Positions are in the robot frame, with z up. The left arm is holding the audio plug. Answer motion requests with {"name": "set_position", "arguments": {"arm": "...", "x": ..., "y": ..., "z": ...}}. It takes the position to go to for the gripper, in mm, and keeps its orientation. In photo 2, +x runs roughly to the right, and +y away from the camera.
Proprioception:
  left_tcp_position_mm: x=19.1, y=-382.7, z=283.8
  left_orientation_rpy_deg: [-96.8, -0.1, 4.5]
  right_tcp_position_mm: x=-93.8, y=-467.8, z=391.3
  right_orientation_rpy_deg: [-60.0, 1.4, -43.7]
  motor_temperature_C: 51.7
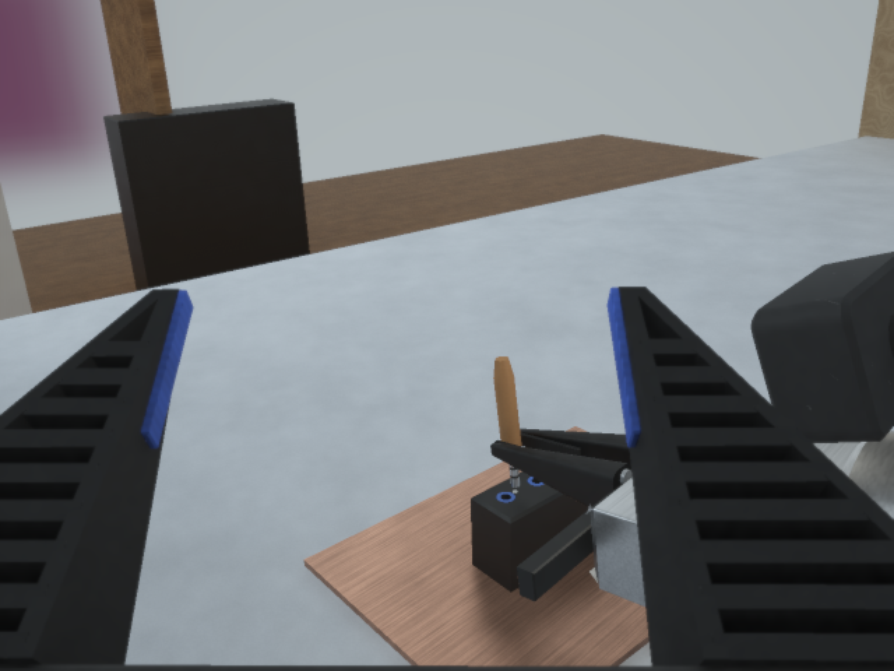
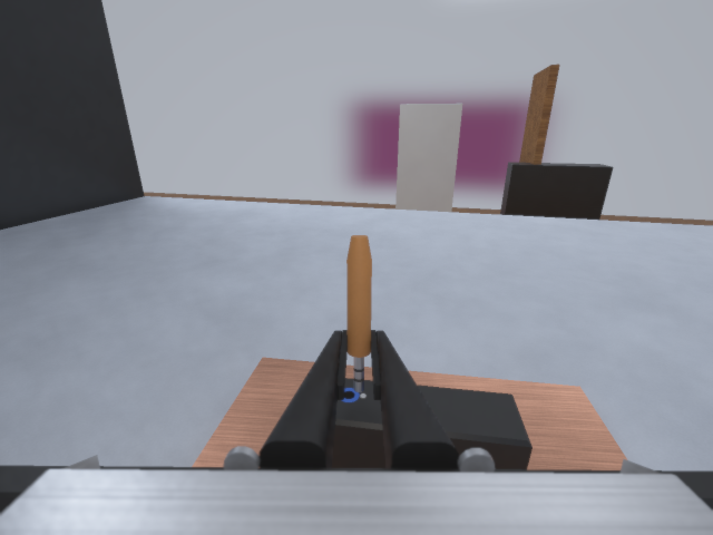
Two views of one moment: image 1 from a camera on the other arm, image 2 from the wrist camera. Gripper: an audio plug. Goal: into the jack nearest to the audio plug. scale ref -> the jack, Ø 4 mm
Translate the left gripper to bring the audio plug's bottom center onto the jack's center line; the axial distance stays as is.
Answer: {"name": "set_position", "arguments": {"arm": "left", "x": 15.6, "y": -380.8, "z": 283.8}}
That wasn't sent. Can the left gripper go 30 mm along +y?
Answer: {"name": "set_position", "arguments": {"arm": "left", "x": 19.1, "y": -352.7, "z": 283.8}}
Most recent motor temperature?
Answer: 51.7 C
